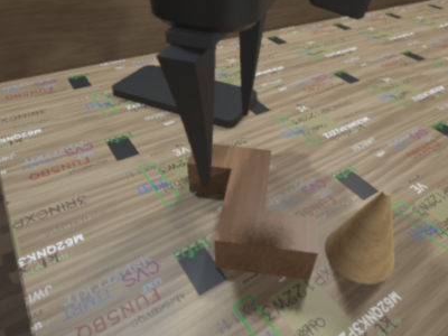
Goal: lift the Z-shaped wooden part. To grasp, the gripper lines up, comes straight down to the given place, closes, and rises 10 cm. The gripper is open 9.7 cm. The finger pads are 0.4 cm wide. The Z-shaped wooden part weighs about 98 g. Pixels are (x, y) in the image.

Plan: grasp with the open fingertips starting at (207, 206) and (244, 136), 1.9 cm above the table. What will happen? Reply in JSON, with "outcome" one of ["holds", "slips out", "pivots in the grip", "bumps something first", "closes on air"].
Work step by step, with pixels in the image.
Way in: clear.
The fingers overlap it by 1.3 cm from their tips.
Width at the pads: 3.0 cm
Once gripped, the pads press on it about 10° from head-on.
Weight: about 98 g
Center of mass: (246, 203), 4.1 cm horizontally from the middle of where it's gripped
The pads can hold that.
Answer: {"outcome": "holds"}
